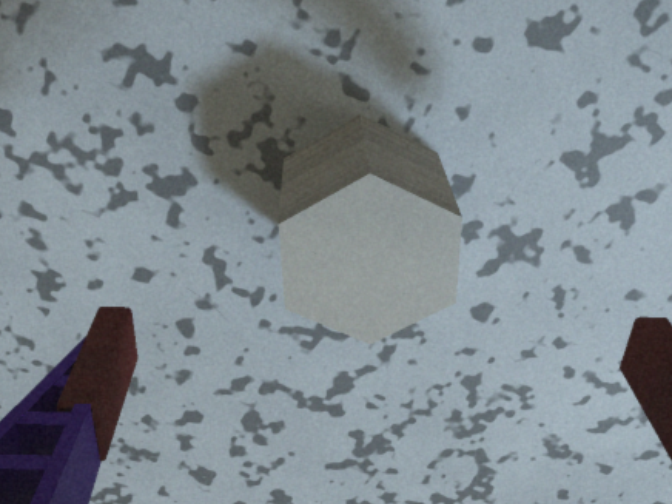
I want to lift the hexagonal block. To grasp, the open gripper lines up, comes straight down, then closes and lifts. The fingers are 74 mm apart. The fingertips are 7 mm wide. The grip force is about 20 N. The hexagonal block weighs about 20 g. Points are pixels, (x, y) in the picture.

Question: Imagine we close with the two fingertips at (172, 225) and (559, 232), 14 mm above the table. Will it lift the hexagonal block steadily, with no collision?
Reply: Yes.
